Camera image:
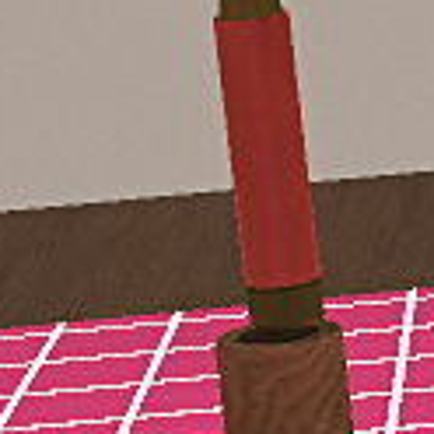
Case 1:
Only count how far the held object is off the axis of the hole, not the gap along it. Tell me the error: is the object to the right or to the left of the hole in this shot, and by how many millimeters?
To the right, 2.2 millimeters
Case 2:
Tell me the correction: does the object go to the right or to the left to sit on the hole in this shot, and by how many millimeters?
To the left, 2.2 millimeters
